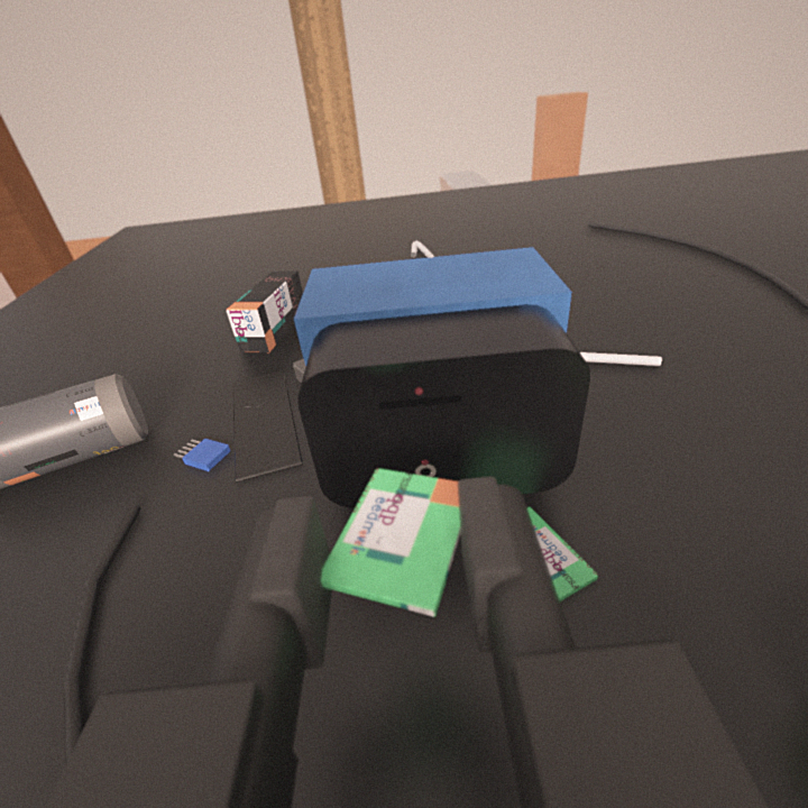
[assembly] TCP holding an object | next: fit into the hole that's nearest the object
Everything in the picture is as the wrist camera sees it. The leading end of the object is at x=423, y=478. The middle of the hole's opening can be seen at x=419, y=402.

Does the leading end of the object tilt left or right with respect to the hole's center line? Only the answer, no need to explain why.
right
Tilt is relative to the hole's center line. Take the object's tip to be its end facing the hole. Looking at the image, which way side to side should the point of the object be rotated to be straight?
Left
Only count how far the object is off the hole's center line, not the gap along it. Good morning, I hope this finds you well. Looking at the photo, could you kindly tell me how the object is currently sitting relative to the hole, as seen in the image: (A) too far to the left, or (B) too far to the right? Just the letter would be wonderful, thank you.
A
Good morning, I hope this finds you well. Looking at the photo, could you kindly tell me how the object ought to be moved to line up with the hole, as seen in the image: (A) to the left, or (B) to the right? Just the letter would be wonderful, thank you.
B
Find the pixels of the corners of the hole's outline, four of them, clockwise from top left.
x=377, y=402, x=461, y=394, x=461, y=402, x=378, y=409
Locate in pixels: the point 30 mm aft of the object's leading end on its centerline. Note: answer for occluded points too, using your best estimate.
x=377, y=588
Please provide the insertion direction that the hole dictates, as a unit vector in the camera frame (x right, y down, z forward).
[-0.04, -0.59, 0.81]
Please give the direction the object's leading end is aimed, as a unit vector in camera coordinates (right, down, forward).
[0.33, -0.60, 0.73]
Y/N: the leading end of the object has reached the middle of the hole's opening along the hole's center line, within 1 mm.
no
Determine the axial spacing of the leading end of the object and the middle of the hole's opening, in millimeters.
31.1 mm
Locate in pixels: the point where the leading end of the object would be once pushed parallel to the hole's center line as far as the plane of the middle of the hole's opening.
x=416, y=404
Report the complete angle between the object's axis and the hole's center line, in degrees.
21°
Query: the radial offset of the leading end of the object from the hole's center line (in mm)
1.2 mm
